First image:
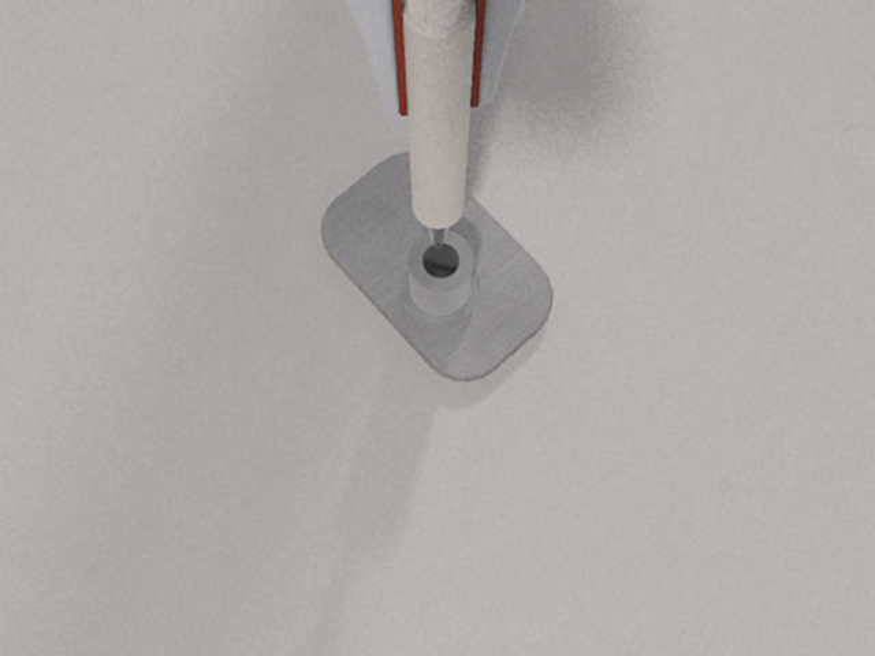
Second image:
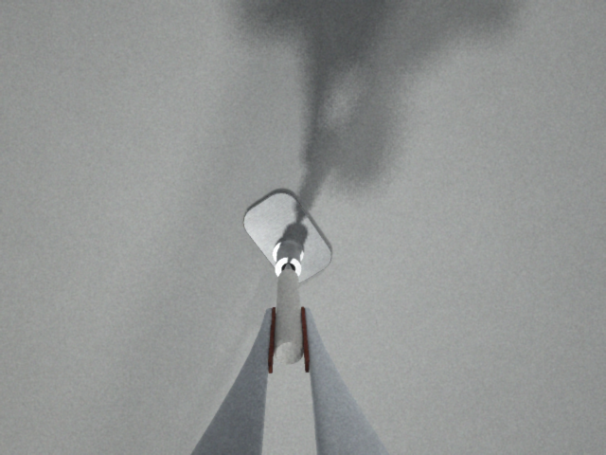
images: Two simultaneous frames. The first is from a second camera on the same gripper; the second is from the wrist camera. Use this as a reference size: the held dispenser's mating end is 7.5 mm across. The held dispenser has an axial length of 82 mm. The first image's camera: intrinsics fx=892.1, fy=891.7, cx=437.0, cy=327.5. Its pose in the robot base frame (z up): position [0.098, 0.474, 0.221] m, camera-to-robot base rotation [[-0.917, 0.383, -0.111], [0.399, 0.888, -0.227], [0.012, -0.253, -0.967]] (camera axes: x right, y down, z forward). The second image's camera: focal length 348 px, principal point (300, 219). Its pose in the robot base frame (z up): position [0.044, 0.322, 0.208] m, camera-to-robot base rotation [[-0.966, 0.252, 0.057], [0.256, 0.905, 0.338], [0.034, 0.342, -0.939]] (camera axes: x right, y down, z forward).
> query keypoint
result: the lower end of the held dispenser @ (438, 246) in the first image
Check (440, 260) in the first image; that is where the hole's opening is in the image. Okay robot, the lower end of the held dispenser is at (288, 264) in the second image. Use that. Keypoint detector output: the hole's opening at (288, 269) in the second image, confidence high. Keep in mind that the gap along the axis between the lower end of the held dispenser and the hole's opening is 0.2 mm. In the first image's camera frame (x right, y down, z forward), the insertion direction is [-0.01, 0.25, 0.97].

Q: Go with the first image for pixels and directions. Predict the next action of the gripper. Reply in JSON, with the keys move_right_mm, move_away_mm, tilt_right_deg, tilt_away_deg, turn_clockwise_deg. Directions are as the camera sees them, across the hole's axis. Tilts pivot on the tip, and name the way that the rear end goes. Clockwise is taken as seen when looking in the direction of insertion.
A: {"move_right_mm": 0.7, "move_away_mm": -3.4, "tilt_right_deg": 1, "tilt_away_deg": -5, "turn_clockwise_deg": 0}
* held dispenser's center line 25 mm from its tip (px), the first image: (438, 194)
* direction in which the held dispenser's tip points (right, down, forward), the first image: [0.00, 0.34, 0.94]
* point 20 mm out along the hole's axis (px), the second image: (288, 287)
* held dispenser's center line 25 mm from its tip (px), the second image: (288, 282)
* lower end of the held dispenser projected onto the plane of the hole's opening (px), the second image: (288, 263)
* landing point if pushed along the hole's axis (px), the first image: (438, 246)

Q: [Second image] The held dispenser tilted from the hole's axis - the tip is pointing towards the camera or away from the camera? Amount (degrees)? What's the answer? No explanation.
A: 5° away
